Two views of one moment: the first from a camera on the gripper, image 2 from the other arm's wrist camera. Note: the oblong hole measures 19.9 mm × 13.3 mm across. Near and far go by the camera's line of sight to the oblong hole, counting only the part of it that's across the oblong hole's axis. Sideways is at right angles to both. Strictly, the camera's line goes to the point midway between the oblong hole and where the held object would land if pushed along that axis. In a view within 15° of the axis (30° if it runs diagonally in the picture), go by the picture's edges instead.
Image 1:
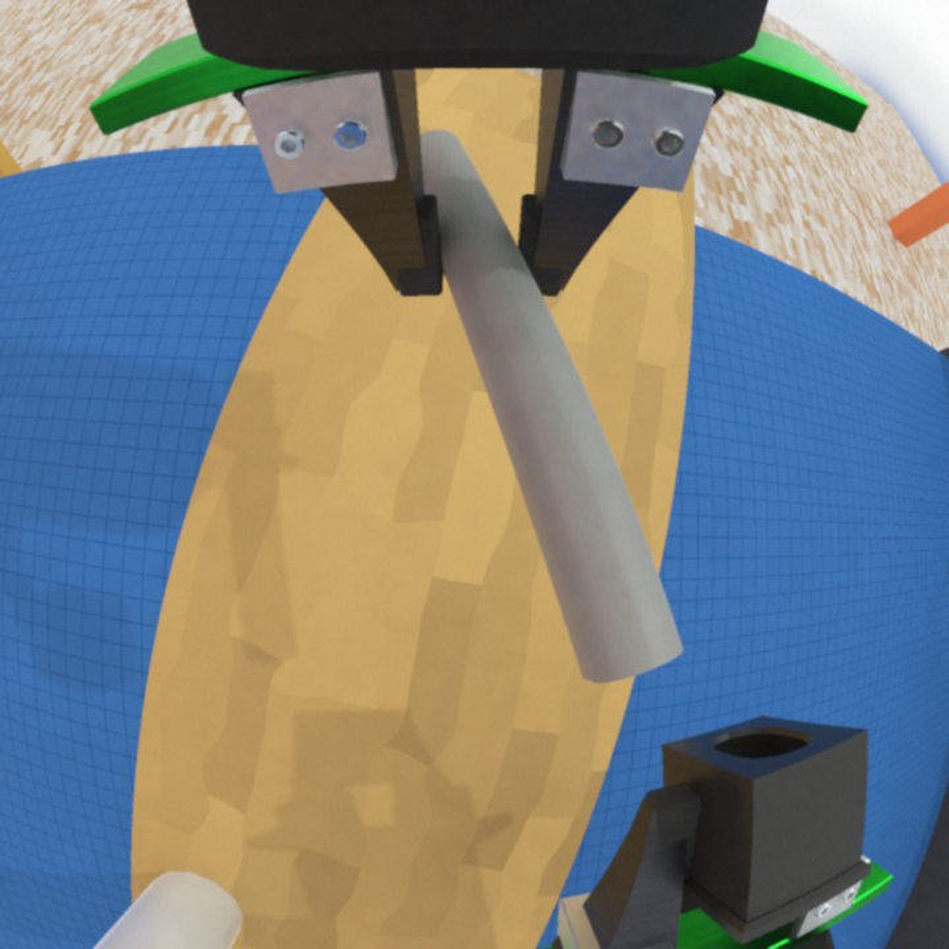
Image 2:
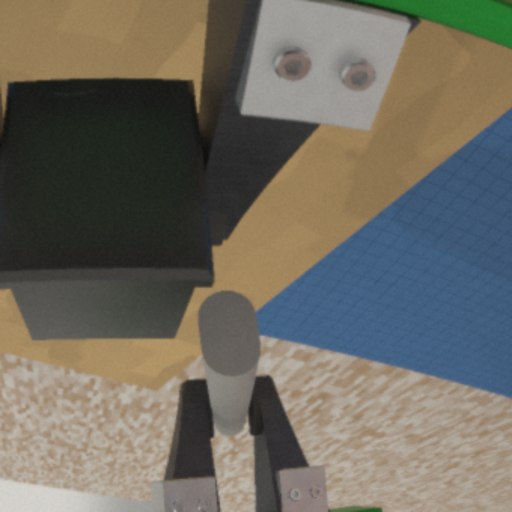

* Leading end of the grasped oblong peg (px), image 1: (630, 664)
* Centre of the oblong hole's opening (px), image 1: (759, 741)
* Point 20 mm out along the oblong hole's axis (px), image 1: (750, 633)
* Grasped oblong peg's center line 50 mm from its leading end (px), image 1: (520, 360)
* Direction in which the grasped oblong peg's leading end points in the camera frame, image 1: [0.29, 0.91, -0.31]
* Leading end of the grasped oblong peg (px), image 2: (229, 332)
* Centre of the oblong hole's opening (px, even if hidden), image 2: (102, 257)
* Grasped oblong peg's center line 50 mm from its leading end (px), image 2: (228, 381)
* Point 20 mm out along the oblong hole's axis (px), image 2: (103, 297)
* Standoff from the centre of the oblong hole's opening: 19.8 mm
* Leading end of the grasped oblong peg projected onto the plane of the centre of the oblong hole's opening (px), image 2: (252, 299)
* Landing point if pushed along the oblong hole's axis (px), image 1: (638, 793)

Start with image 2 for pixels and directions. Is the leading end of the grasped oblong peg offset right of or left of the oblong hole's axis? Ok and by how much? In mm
Right, 28.2 mm

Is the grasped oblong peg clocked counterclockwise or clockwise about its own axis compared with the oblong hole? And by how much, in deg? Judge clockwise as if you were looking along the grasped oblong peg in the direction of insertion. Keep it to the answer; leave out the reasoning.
Clockwise, 3.8 deg

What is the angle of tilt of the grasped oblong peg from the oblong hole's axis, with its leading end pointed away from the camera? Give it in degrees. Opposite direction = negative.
-4.4

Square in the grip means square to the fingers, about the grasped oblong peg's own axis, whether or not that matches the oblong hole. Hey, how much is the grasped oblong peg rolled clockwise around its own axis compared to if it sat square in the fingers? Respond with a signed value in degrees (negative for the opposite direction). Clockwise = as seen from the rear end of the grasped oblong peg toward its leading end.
-0.5

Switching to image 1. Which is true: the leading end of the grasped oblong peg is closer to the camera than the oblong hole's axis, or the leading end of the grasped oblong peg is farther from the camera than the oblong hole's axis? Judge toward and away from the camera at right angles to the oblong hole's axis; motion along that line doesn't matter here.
Closer

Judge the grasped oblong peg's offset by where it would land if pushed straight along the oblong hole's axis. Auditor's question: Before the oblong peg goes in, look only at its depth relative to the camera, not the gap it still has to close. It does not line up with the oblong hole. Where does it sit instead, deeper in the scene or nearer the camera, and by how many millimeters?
Nearer the camera, 20.2 mm
